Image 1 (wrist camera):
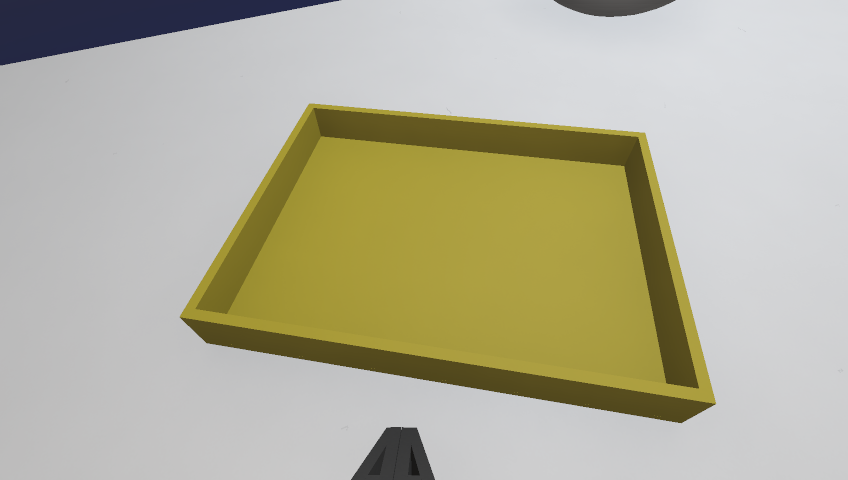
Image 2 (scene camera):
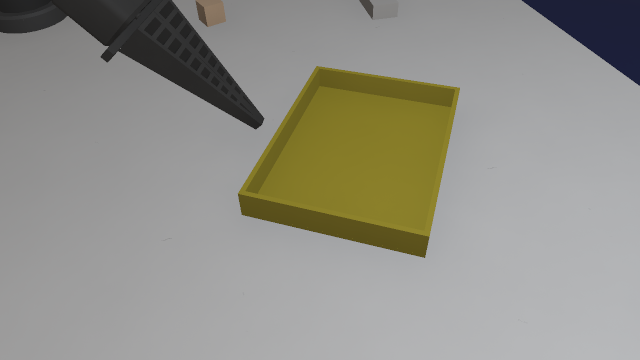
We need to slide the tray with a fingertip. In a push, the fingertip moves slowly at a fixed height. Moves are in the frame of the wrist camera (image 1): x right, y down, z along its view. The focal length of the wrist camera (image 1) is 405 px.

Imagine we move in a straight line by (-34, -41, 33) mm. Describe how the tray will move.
It slides, and turns clockwise by about 15° (seen from above).

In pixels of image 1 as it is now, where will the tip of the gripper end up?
(323, 298)

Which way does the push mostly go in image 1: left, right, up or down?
up

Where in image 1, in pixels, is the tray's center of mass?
(451, 233)

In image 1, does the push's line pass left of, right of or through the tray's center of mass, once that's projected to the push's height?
Left of it

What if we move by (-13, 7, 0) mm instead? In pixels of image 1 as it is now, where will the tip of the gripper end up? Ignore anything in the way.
(362, 462)

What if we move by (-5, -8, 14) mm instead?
(390, 397)

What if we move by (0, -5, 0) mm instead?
(401, 425)
